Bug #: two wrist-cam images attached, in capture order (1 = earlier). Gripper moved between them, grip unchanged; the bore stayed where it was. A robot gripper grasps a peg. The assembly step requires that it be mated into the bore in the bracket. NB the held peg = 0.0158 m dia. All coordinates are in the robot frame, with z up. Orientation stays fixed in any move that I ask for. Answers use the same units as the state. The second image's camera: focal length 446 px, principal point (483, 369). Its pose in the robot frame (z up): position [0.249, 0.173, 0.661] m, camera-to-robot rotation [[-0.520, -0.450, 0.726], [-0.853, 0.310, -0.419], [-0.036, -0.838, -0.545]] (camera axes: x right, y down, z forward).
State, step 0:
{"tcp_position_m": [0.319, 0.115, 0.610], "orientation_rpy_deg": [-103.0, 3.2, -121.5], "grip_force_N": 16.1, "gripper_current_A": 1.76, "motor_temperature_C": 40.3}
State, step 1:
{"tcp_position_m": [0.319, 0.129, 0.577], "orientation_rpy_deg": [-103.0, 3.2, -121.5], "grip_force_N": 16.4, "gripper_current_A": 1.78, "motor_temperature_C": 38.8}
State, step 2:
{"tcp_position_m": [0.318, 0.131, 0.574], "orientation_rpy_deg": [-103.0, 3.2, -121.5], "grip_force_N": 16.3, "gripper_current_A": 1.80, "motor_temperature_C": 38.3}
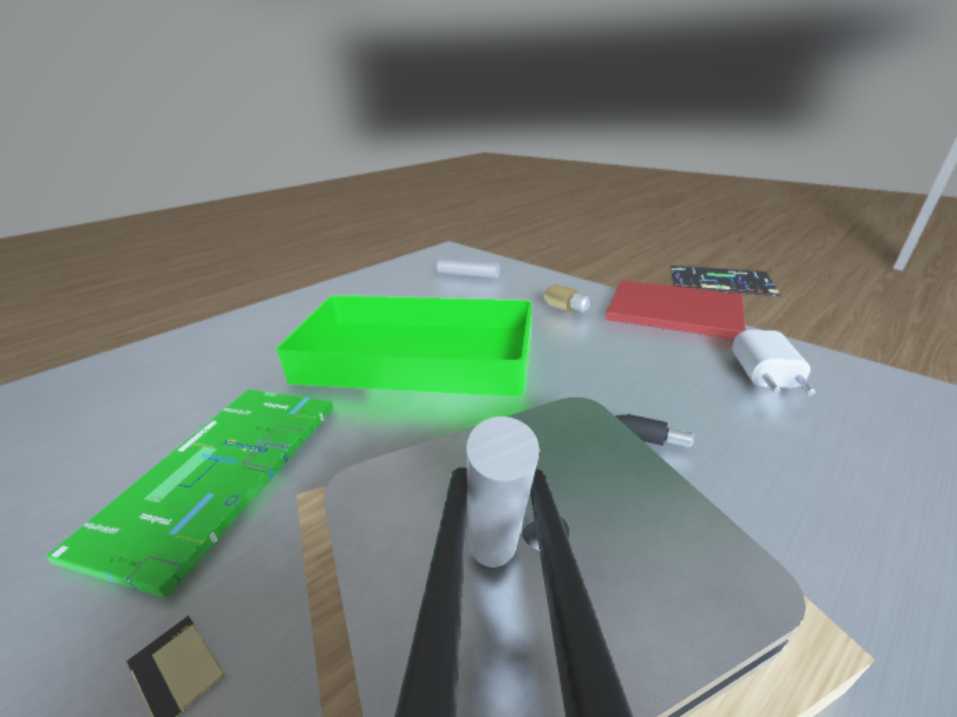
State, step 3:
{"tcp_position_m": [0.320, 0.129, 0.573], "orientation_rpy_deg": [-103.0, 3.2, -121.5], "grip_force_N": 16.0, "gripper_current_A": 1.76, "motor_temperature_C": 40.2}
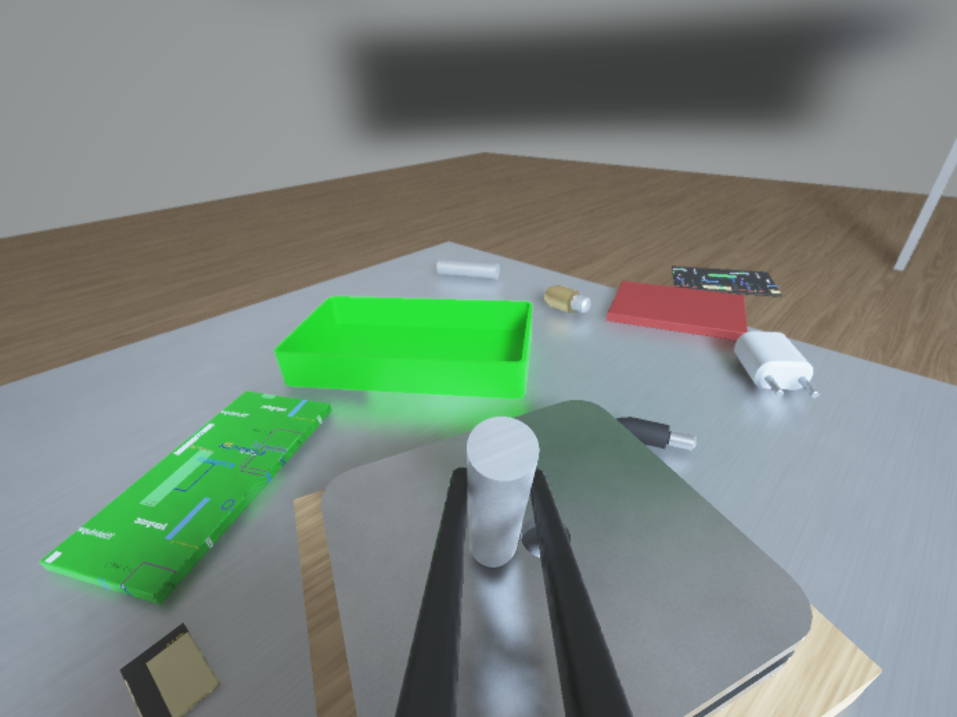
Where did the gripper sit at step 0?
[0.319, 0.115, 0.610]
